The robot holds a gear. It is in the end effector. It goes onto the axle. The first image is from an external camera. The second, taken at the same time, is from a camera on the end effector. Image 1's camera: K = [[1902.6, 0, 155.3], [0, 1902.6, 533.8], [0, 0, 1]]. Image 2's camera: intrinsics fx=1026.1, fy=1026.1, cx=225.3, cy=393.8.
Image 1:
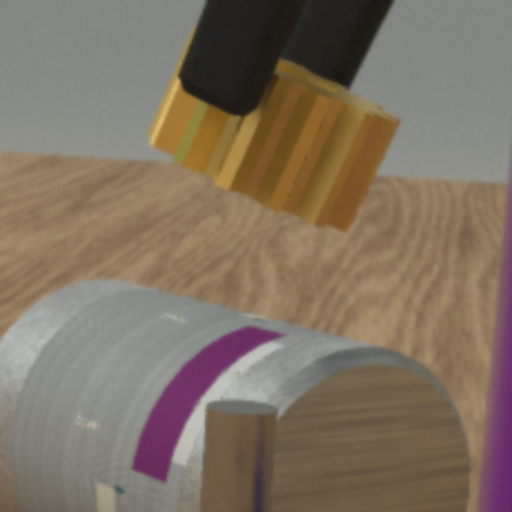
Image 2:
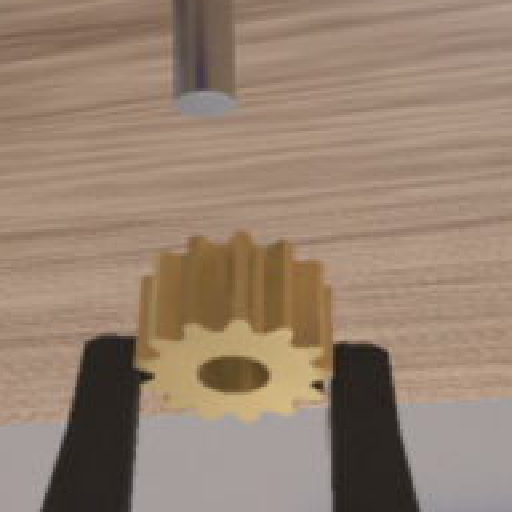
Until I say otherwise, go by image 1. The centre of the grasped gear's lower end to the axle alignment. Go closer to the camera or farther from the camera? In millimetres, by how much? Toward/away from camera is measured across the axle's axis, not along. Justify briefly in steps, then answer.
Image 1: leading end at [249, 182], axle at [241, 406]
Image 2: leading end at [236, 291], axle at [204, 104]
Let g be the gap along the axis, d the offset away from image 1's camera, and s the offset to the right in image 1
s ≈ -0.8 mm
In image 1 it looks 23.4 mm out along the axis: 0.98 g + 0.2 d = 23.4
In image 2 it looks 3.4 mm across the axis (right is positive): -0.95 d - 0.31 s = 3.4
Solving: g = 24.6 mm, d = -3.3 mm
Answer: 3.3 mm farther
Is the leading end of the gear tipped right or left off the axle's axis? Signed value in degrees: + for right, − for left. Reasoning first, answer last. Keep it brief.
Leading end at [249, 182]
10 mm back along its center line: [289, 93]
If it were straight, that would be at [255, 84]
The difference has a component of 34.3 px right
At about 9.71 px/mm, that's 34.3 / 9.71 = 3.5 mm
Its back end leans asin(3.5 / 10) = 20° that way, so its leading end points left
Answer: -20
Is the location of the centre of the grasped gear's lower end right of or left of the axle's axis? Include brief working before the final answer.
Leading end at [249, 182], axle at [241, 406]
Gap along the axis ≈ 24.5 mm
Pushed straight on, it lands at [234, 412]
Its miss has a component of 7.2 px left
Scale that way ≈ 9.19 px/mm
Offset = 7.2 / 9.19 = 0.8 mm
Answer: Left
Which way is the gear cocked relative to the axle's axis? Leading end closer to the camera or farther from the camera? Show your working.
If it were straight, the gear would be seen about 85° from end-on
It's seen about 82° from end-on
Its back end leans 85 - 82 = 3° closer to the camera, so its leading end points farther from the camera
Answer: Farther
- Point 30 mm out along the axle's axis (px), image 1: [260, 128]
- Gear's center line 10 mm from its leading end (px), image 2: [234, 359]
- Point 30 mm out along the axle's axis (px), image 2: [209, 335]
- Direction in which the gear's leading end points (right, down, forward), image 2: [0.03, -0.87, 0.49]
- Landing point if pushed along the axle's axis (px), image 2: [231, 103]
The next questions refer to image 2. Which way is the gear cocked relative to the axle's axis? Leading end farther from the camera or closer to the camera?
Farther
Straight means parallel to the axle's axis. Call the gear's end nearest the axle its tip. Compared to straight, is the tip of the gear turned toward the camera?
No
